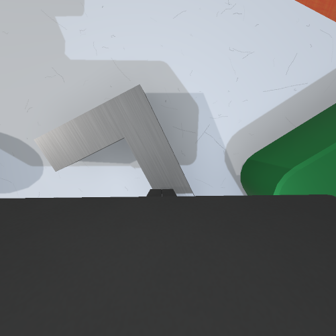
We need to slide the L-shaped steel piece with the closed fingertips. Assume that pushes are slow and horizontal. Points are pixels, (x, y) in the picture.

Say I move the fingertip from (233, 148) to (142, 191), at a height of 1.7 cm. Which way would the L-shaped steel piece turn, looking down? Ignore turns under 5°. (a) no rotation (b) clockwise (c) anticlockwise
b
